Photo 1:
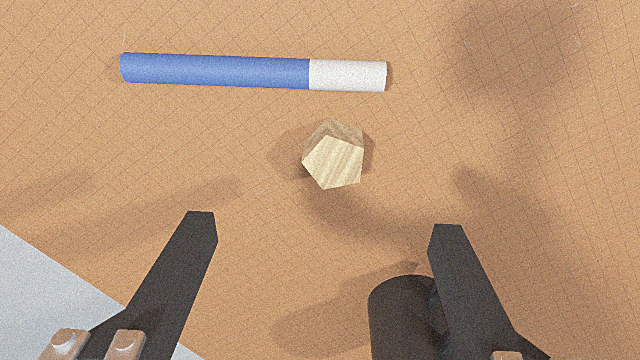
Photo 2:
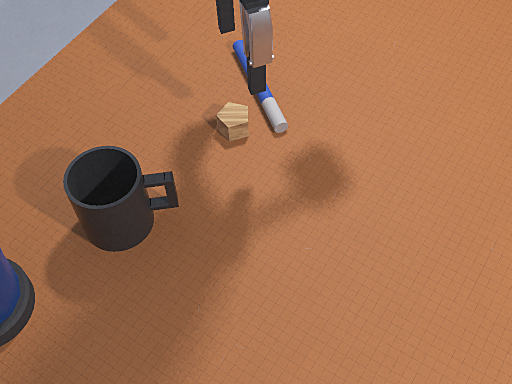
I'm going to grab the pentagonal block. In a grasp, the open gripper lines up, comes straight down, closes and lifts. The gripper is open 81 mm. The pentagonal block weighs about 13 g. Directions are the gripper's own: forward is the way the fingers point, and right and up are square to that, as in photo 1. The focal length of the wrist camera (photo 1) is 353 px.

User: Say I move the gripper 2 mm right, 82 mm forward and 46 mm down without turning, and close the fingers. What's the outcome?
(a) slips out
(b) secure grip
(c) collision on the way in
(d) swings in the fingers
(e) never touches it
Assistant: e

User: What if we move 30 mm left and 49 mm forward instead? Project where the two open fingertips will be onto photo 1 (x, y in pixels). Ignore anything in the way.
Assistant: [183, 158] and [346, 166]

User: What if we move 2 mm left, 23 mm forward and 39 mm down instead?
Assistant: [235, 256] and [399, 265]

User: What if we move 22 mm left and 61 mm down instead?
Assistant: [187, 322] and [357, 332]

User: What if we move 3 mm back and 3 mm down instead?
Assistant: [215, 237] and [430, 248]
